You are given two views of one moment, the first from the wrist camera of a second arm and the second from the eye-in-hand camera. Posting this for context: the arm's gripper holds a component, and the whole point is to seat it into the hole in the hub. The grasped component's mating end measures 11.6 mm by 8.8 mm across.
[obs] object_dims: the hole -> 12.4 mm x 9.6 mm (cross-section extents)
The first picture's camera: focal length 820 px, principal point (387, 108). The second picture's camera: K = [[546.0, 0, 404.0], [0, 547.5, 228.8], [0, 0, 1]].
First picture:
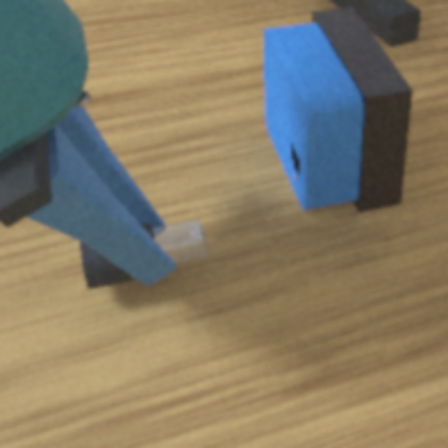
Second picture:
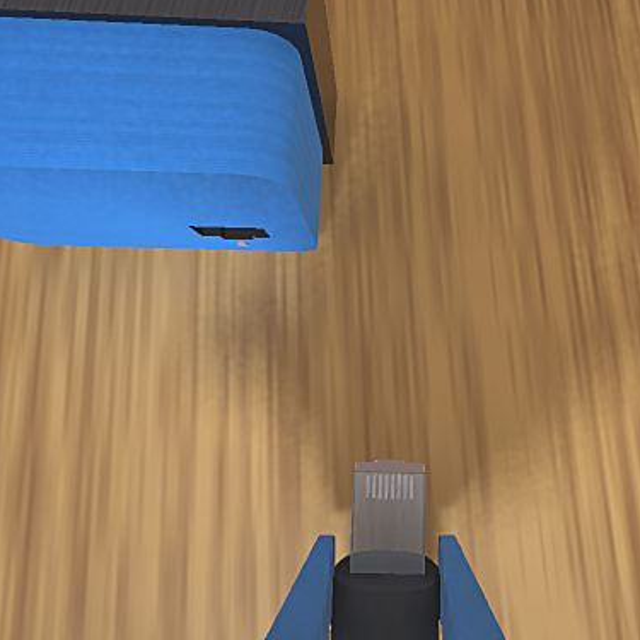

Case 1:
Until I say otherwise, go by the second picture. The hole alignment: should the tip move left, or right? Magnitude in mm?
Left, 28.8 mm

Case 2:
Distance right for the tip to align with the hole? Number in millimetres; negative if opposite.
-28.8

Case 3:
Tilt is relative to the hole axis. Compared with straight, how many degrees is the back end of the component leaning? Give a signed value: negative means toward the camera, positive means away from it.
+2°
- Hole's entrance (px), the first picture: (295, 158)
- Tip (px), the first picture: (203, 237)
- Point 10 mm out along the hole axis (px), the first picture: (268, 162)
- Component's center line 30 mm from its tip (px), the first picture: (106, 259)
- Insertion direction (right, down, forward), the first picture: [0.93, -0.15, 0.33]
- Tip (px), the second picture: (390, 466)
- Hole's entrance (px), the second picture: (231, 232)
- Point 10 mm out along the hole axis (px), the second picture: (226, 289)
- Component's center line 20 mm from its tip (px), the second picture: (386, 601)
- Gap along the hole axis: 38.4 mm
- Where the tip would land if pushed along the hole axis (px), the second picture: (394, 240)
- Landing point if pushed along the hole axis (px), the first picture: (318, 214)
